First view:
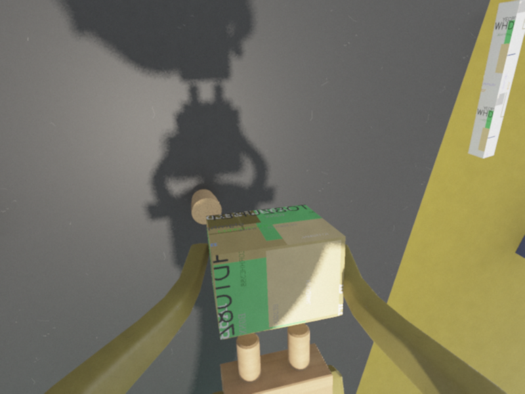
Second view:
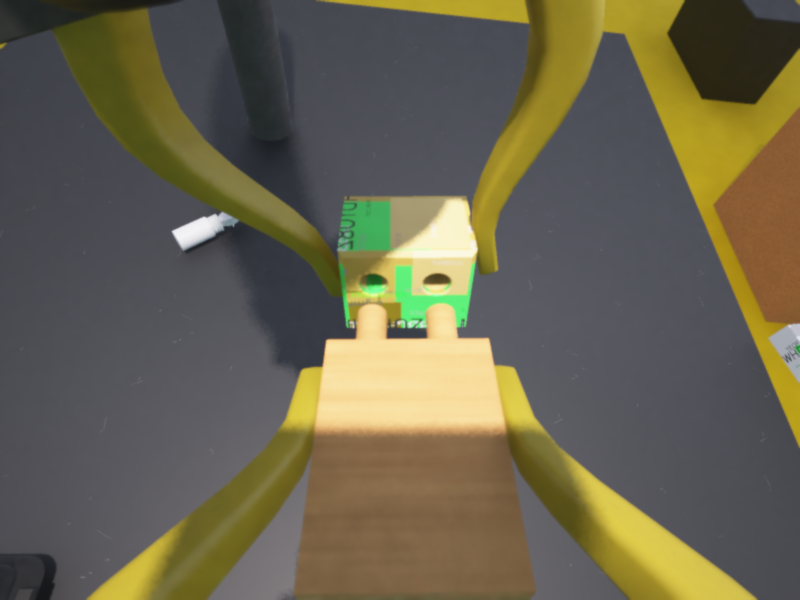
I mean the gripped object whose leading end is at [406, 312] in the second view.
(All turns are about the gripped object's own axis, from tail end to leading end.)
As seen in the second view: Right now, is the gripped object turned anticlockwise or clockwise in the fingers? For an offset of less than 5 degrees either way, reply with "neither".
neither

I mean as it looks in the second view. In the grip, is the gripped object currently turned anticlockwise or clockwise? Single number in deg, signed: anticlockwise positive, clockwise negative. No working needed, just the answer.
0

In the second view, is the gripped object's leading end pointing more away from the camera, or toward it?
Away
